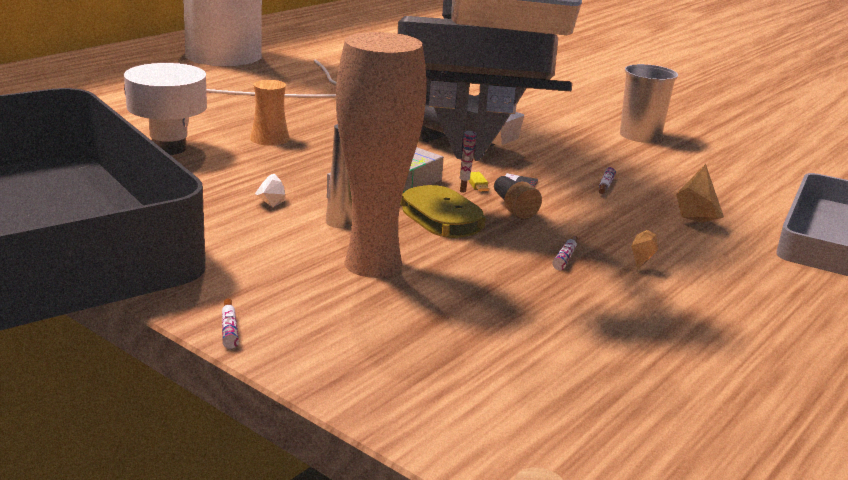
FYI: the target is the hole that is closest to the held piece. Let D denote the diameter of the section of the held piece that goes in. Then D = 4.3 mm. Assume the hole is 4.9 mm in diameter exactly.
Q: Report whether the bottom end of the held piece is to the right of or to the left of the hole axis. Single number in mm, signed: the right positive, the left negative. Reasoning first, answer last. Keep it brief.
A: Tip at (462, 191), hole at (458, 206)
Gap along the axis ≈ 11.3 mm
Pushed straight in, it lands at (461, 207)
Its miss has a component of 2.8 px to the right
Scale that way ≈ 1.5 px/mm
Offset = 2.8 / 1.5 = 1.9 mm
Answer: +1.9
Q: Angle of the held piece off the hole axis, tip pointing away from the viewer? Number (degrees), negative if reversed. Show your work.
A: Tip at (462, 191)
30 mm back along its center line: (468, 149)
If it were straight, that would be at (466, 148)
The difference has a component of 0.2 px toward the viewer
At about 0.54 px/mm, that's 0.2 / 0.54 = 0.4 mm
Its top leans asin(0.4 / 30) = 1° that way, so its tip points away from the viewer
Answer: +1
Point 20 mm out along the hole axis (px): (461, 179)
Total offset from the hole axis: 1.9 mm
